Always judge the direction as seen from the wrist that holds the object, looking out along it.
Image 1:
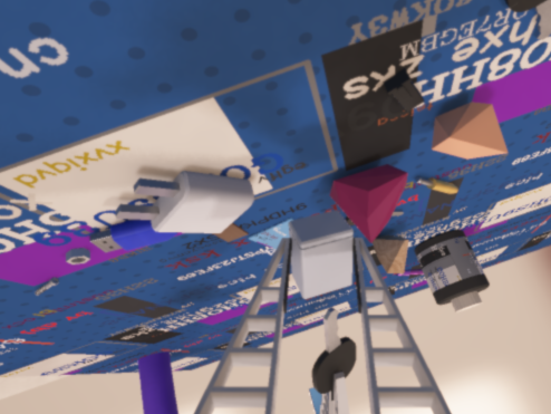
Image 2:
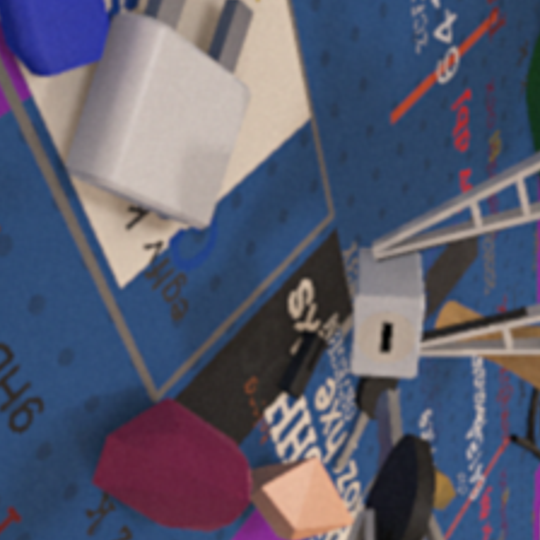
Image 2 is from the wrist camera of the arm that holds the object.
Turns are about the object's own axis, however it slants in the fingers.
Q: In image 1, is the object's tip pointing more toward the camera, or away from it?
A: Toward
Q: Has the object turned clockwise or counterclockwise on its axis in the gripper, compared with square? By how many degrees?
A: Clockwise, 25.1°
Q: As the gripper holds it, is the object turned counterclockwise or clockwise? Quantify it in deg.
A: Clockwise, 25.1°
